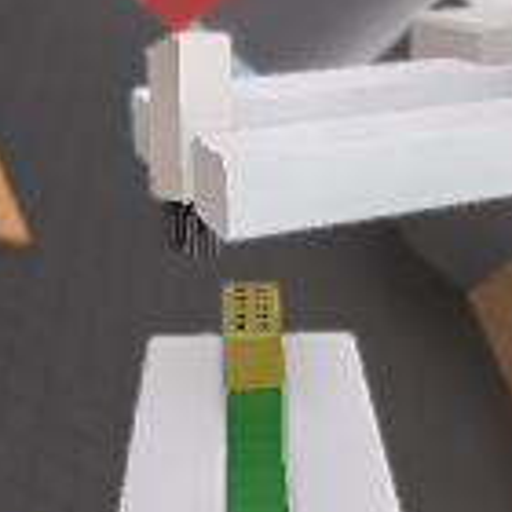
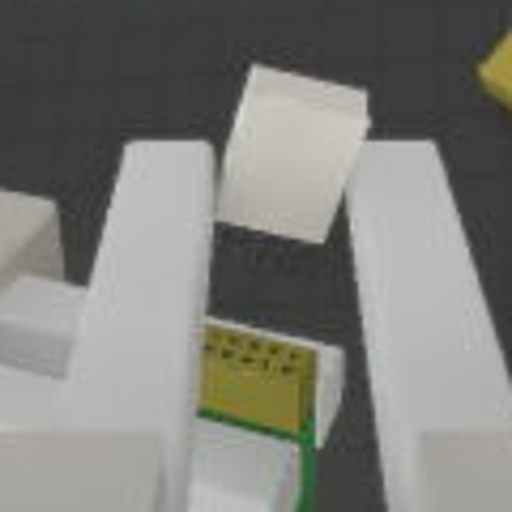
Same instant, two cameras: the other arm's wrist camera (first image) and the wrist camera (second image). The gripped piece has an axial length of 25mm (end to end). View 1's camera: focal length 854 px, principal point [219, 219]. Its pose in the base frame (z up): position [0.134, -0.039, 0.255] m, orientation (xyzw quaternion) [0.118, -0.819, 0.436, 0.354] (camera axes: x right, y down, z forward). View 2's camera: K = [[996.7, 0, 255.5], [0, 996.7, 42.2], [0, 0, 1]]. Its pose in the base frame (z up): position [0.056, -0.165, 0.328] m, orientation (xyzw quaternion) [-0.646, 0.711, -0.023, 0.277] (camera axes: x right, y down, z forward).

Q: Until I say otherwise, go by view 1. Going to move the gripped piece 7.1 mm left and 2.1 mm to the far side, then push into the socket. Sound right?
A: No. That move goes the wrong way. Swing the gripped piece's rear end 16° to the near side, pivoting on its tip. Twist it 21° clockwise, as seen from its rear end. Shift the gripped piece 7.1 mm right and 2.1 mm to the far side. Then slide it straight in.

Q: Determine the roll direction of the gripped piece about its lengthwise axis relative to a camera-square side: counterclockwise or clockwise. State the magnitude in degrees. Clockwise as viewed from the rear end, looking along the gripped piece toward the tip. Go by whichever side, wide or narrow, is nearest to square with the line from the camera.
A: Counterclockwise, 17°

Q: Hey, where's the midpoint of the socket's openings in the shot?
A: [251, 306]

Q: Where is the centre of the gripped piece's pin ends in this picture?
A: [191, 251]

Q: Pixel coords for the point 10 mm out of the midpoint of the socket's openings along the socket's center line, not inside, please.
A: [249, 233]

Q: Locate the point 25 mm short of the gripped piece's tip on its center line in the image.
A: [186, 43]

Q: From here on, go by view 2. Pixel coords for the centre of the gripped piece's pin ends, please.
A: [254, 256]

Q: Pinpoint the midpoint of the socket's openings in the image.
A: [250, 351]

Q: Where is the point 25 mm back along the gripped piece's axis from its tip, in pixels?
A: [310, 93]

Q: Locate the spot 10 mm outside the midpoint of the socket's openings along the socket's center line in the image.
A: [249, 284]

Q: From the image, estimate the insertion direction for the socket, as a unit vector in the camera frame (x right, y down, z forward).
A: [0.01, 0.92, 0.40]

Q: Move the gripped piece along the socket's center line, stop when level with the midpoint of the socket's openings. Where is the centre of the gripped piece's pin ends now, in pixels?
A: [254, 312]

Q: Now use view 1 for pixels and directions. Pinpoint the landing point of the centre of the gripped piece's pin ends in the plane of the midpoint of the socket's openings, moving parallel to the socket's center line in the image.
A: [194, 315]
